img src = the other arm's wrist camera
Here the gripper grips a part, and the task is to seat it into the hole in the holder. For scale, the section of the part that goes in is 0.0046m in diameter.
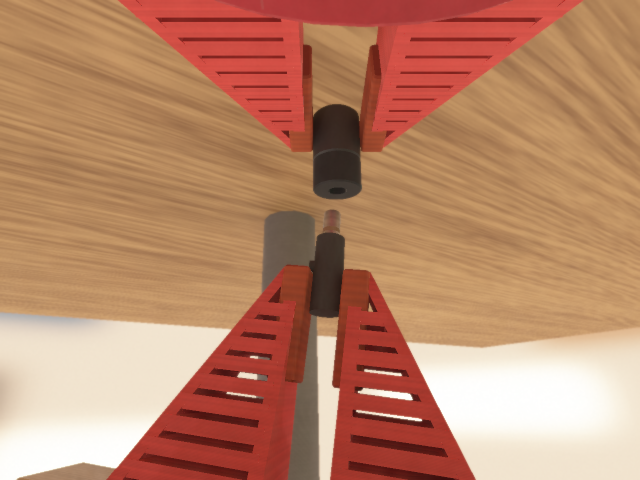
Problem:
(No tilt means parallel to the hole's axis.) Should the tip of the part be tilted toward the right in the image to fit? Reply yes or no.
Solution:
no
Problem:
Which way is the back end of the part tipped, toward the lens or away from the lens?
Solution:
Toward the lens
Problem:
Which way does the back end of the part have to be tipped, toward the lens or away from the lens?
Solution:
Away from the lens
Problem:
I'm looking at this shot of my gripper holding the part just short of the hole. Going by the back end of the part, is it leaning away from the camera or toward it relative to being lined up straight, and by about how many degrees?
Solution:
Toward the camera, 10.5°
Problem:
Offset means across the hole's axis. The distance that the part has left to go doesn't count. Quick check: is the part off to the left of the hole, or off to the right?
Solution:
It's off to the left.
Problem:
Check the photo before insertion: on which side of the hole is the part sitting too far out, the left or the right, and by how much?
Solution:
The left, 1.5 mm
